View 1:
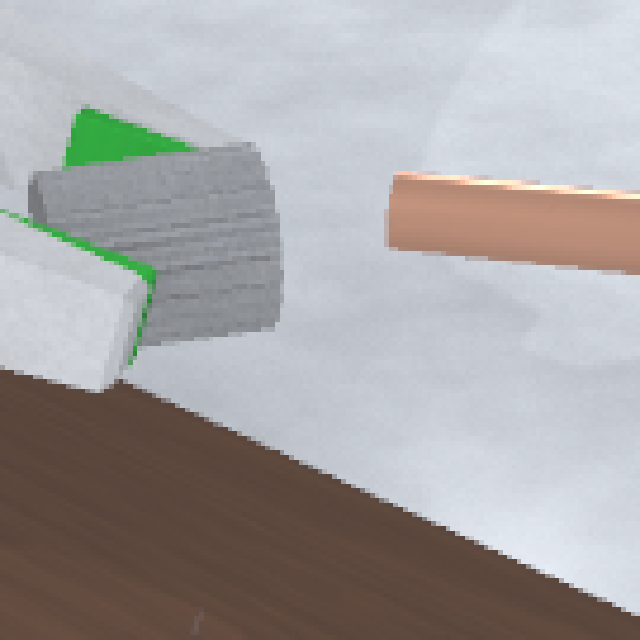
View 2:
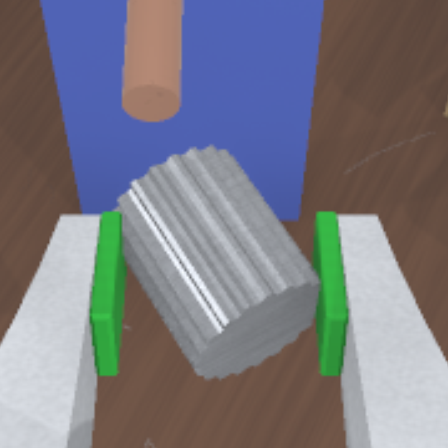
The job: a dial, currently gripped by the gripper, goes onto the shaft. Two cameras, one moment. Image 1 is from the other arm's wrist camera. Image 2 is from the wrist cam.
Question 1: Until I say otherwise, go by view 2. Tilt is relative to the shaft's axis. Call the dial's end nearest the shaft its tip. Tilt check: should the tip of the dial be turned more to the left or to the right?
right

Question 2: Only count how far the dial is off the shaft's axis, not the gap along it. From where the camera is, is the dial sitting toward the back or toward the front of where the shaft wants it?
back

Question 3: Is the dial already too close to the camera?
No

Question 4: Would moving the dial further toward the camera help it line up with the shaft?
Yes

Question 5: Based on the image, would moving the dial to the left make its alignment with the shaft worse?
No

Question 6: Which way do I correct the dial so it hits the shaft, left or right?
left
